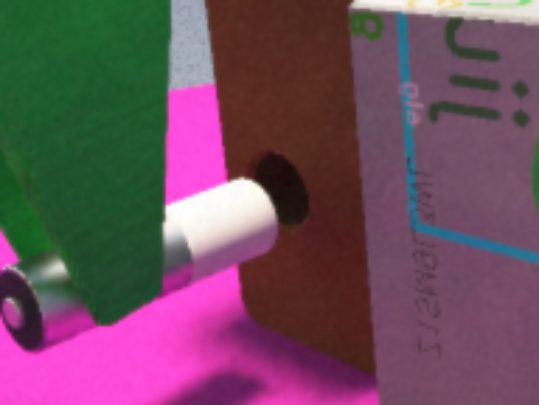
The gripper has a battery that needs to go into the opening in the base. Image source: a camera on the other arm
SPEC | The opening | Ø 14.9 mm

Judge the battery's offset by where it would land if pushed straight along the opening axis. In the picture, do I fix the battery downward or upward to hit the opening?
Fix it upward in the picture.
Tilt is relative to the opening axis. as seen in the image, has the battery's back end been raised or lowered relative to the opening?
it's been raised.
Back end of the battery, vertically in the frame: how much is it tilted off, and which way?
2°, up
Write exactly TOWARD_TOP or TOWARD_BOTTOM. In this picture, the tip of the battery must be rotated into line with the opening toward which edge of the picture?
TOWARD_TOP
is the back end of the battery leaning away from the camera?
no
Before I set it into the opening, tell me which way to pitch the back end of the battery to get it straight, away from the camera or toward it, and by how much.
Away from the camera by 3°
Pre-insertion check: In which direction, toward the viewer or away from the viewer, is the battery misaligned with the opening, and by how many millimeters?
Toward the viewer, 3.2 mm
